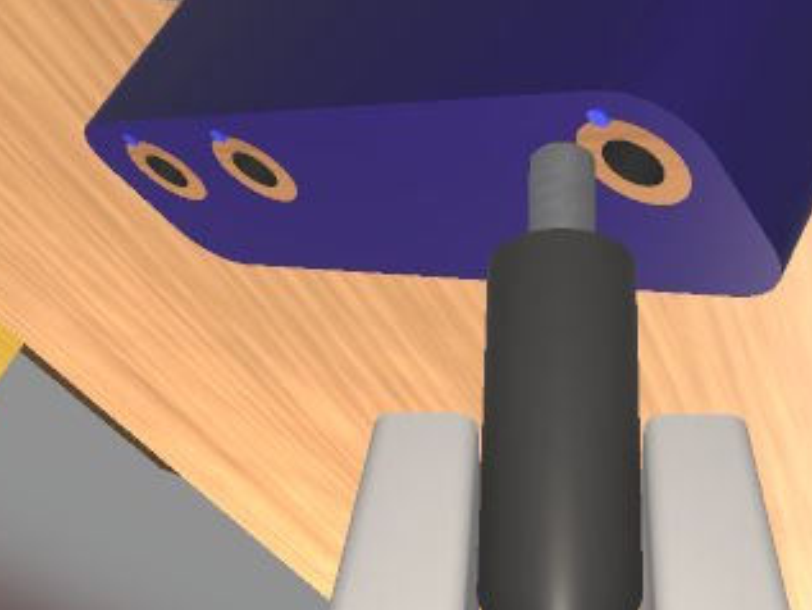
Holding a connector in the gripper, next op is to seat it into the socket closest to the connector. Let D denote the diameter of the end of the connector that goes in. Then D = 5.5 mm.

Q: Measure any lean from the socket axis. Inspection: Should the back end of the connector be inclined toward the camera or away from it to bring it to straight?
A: The back end should be inclined 8.3° away from the camera.
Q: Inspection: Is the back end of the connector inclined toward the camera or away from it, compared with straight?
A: The back end is inclined 8.3° toward the camera.
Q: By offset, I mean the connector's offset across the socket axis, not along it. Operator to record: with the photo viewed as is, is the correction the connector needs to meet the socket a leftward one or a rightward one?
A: Rightward
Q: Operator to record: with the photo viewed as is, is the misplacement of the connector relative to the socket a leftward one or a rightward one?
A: Leftward
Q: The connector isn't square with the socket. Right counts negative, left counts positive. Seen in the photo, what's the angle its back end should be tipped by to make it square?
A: 24.3°
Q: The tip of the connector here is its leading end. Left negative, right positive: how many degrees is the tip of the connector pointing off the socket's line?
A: -24.3°
